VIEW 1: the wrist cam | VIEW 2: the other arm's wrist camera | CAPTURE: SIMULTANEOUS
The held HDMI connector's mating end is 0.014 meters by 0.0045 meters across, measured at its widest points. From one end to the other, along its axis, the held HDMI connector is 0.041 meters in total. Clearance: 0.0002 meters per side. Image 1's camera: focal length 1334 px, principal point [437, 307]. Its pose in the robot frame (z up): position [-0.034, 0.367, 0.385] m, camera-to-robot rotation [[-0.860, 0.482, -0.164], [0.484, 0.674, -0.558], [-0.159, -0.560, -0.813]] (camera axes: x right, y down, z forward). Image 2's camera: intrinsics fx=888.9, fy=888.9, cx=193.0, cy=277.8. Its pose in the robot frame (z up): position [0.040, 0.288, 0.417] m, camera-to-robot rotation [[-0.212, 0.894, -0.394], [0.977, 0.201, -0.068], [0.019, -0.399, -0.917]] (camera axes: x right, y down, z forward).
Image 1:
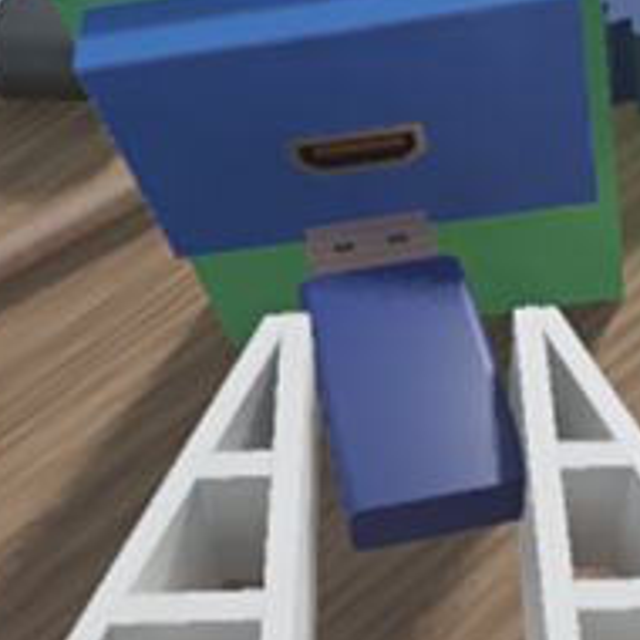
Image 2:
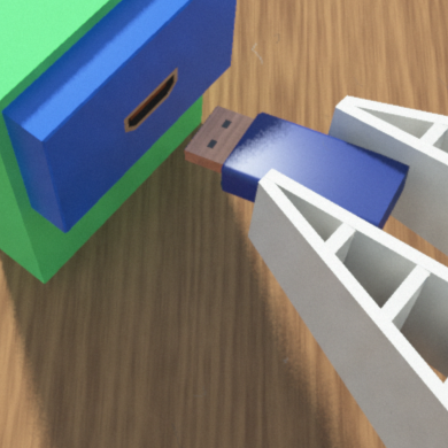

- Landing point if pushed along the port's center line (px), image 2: [153, 102]
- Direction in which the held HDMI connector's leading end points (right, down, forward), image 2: [-0.88, -0.37, 0.29]
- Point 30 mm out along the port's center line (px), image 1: [361, 360]
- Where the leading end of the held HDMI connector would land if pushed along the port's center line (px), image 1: [364, 152]
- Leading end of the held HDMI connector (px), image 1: [365, 233]
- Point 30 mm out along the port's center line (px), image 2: [268, 185]
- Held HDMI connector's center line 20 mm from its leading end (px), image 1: [399, 358]

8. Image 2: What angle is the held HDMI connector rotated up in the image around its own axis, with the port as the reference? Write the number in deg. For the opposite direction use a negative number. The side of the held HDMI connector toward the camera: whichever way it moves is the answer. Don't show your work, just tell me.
9
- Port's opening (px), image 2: [151, 103]
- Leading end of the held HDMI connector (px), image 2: [200, 135]
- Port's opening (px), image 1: [358, 151]

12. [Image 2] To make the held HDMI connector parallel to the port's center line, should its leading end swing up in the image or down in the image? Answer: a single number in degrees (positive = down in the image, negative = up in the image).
-14

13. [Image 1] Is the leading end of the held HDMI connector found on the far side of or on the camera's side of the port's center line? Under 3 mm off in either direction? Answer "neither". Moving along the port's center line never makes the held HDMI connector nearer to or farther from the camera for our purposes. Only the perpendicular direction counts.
neither

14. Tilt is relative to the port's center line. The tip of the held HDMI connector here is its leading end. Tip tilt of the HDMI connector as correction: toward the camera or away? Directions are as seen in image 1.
As correction, the tip should be tilted 10° toward the camera.
